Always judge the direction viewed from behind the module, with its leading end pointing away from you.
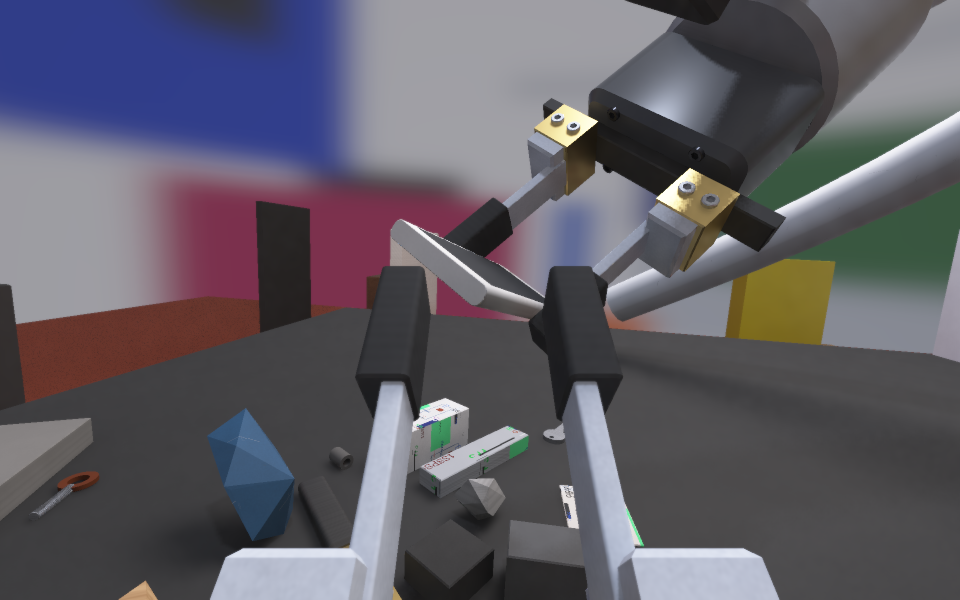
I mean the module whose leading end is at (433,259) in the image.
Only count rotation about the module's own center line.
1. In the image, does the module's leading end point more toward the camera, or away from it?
Toward
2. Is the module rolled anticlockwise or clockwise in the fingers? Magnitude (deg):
Clockwise, 4°
